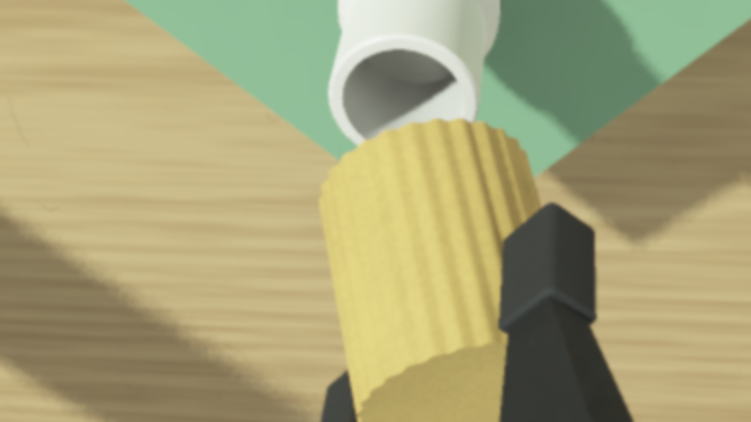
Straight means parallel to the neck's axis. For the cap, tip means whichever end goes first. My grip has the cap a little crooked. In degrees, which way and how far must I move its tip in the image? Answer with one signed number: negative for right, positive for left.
-18°
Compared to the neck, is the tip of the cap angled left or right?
Left.
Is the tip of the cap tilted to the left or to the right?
The tip is tilted to the left.
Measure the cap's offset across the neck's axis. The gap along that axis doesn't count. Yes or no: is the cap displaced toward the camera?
No
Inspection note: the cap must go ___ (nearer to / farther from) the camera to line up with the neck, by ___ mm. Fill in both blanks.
Nearer to, 2.6 mm
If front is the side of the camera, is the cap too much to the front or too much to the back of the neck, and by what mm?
Too much to the back, 2.6 mm.
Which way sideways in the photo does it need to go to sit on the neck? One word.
left
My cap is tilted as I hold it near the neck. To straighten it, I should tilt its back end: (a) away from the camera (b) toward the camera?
b
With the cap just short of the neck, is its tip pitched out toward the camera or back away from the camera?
Out toward the camera
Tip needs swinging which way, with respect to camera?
Away from the camera.
